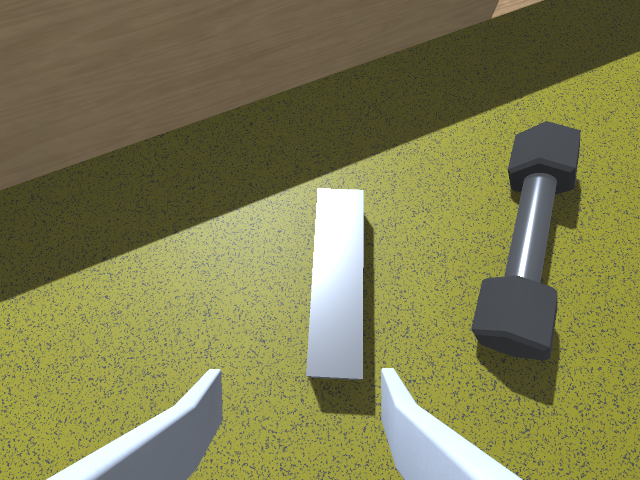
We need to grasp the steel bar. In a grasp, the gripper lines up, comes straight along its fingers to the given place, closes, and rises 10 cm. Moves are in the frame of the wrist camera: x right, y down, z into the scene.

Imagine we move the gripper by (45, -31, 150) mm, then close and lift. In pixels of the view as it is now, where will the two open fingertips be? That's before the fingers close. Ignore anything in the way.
(328, 277) and (405, 276)

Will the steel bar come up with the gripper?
No

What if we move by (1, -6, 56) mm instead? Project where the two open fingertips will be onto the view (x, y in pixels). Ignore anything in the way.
(252, 340) and (366, 339)

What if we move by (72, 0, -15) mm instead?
(413, 414) and (593, 413)
